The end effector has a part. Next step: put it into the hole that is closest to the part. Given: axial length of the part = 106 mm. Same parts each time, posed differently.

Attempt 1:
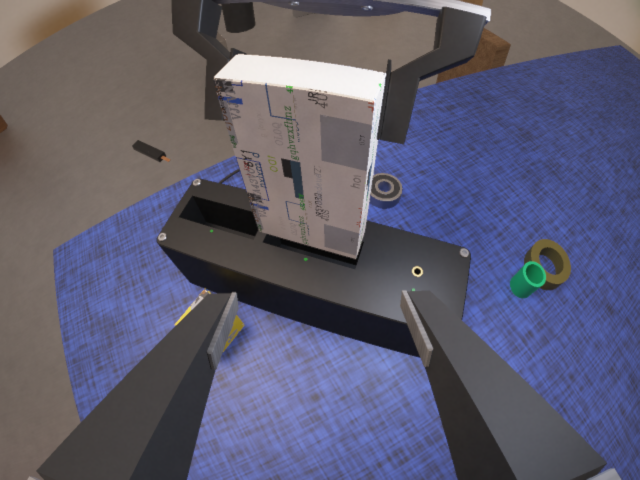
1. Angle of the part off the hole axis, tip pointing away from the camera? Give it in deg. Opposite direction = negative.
0

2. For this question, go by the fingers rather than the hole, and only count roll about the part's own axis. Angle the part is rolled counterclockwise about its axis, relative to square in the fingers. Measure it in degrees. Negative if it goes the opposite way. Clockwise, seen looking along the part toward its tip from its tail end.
-5

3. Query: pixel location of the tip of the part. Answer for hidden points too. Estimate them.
(311, 231)

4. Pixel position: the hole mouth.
(312, 242)

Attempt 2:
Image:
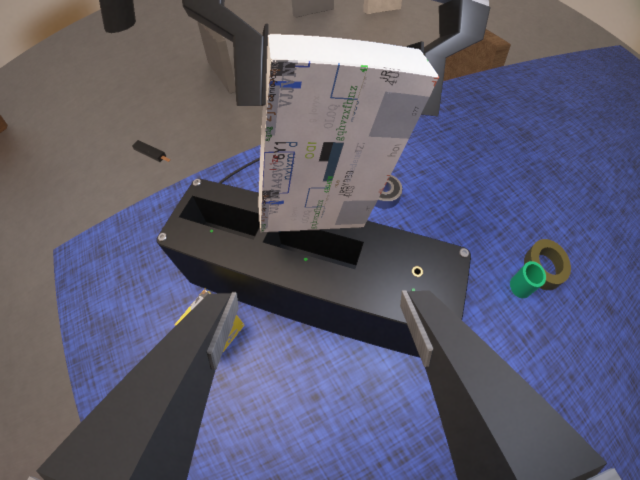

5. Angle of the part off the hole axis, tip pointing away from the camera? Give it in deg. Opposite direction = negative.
+2

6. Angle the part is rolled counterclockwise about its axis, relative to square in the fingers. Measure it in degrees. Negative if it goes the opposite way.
+1

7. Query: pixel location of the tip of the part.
(311, 215)

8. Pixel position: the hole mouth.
(312, 242)

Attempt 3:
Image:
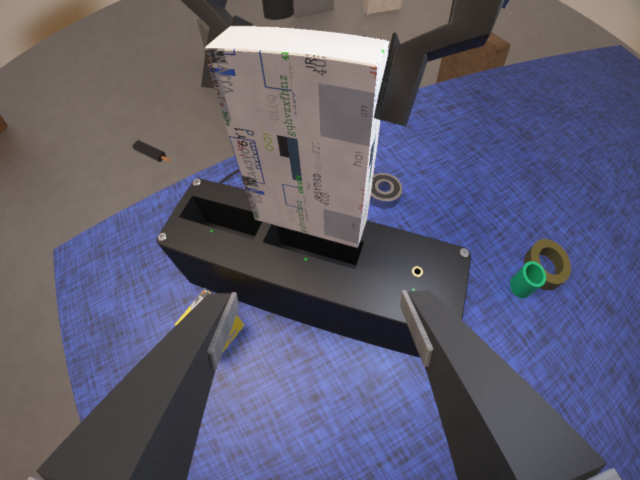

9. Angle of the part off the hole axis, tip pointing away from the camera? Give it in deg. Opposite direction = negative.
0

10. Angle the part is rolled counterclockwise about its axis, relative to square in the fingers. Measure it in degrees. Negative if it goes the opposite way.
+3

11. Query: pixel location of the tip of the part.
(310, 219)

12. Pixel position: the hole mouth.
(312, 242)

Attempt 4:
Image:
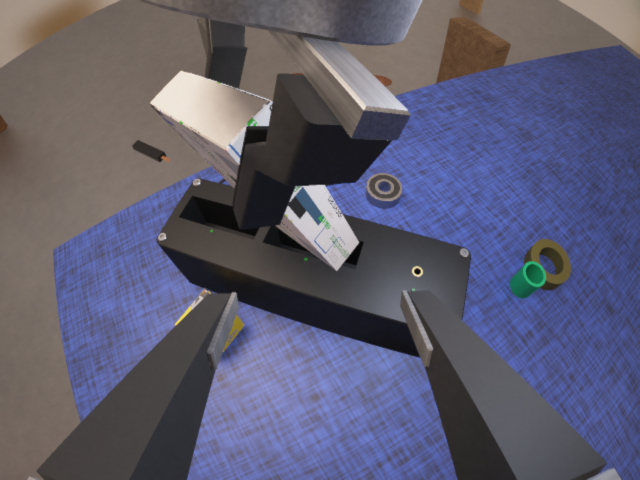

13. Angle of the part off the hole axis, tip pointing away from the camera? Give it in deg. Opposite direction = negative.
+5

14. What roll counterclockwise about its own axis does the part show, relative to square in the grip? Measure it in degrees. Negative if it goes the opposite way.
+25

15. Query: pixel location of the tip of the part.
(308, 229)

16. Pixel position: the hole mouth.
(312, 242)

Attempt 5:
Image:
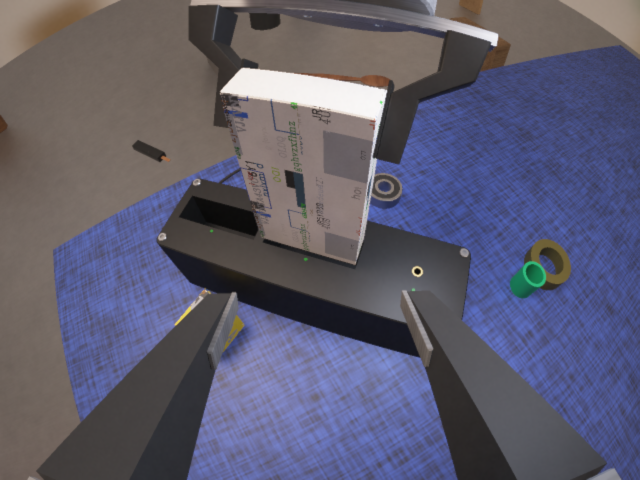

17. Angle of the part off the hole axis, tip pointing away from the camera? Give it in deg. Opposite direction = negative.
0

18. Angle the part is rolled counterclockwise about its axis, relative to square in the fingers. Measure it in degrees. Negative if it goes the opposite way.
0

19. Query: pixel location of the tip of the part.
(312, 238)

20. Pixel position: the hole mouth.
(312, 242)

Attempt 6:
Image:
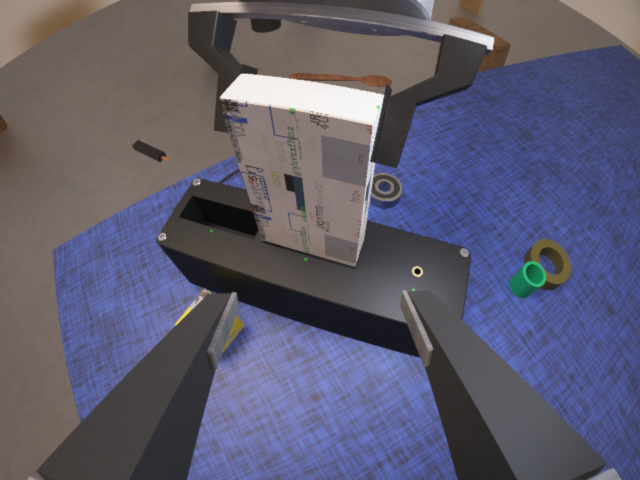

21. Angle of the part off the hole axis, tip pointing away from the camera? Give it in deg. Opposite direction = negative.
0

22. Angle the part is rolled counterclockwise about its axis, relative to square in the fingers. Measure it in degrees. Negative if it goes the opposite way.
0

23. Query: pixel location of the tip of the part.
(312, 240)

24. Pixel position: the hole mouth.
(312, 242)

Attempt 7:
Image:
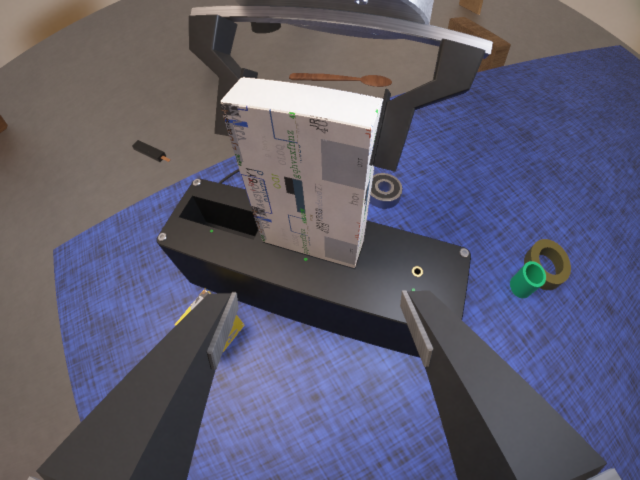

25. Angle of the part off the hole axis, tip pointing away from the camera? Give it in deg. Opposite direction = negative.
0

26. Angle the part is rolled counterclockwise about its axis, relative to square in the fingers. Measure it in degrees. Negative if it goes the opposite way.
0

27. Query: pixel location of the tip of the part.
(312, 241)

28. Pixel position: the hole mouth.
(312, 242)

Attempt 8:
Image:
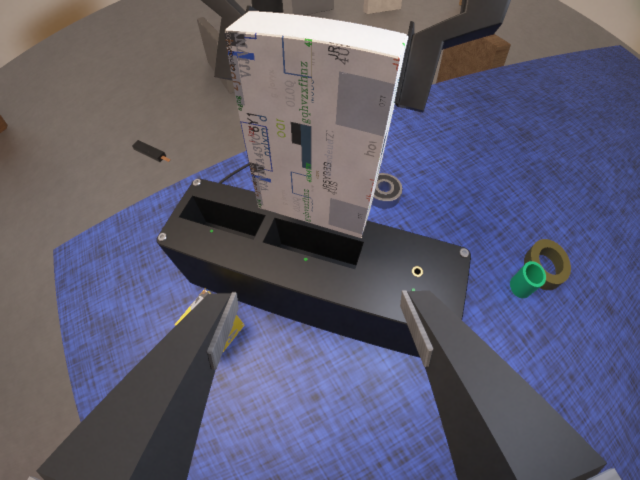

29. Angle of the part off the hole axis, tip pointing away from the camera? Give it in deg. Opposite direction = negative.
+1

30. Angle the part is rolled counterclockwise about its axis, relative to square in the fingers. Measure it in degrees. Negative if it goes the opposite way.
0

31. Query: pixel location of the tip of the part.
(314, 209)

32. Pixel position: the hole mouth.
(312, 242)
